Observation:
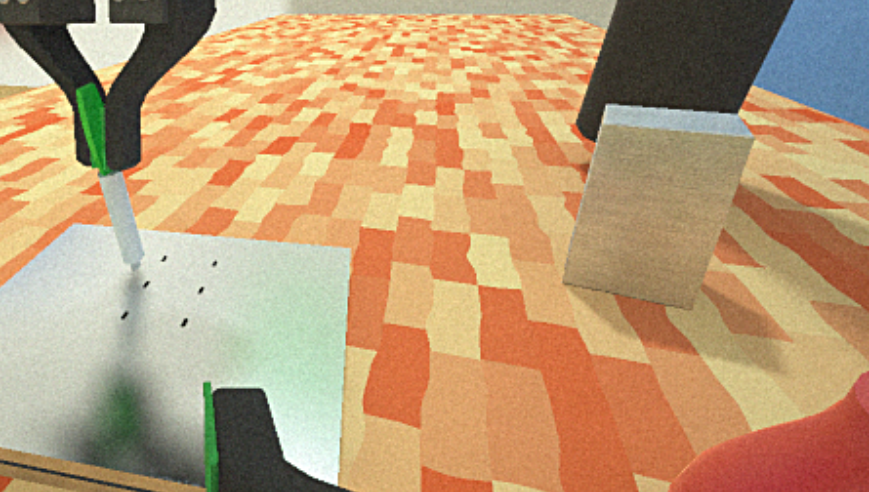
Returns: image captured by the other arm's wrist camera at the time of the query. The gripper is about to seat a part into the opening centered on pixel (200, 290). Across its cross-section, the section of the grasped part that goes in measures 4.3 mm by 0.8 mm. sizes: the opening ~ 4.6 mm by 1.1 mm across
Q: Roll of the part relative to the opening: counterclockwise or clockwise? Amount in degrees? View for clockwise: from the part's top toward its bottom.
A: Can't tell exactly from this view: somewhere between 61° clockwise and 11° counterclockwise. I'd look again from closer, or from another side.
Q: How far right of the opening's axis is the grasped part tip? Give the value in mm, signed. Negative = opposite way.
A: -22
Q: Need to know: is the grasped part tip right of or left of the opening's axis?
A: Left
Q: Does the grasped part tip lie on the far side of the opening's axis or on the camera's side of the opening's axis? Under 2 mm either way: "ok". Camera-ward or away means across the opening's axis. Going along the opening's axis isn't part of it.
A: Far side
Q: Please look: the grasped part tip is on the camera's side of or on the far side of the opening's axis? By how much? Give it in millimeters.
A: Far side, 17 mm
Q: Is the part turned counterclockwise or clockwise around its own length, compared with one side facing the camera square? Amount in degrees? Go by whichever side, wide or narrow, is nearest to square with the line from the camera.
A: Unclear from this view: probably between 2° counterclockwise and 74° counterclockwise. A closer look or another angle would help.
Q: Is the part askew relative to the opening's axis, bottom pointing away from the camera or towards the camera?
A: Away
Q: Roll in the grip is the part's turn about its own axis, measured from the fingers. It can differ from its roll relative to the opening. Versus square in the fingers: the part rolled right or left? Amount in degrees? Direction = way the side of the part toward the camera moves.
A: Can't tell exactly from this view: somewhere between 54° left and 18° right. A closer look or another angle would help.
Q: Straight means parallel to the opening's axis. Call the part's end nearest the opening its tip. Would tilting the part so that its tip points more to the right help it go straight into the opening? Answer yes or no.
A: no
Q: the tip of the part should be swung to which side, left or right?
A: left
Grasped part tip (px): (136, 268)
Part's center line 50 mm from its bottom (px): (101, 144)
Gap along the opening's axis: 1 mm
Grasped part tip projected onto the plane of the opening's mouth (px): (137, 269)
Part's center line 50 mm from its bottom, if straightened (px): (128, 131)
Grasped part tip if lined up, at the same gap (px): (200, 289)
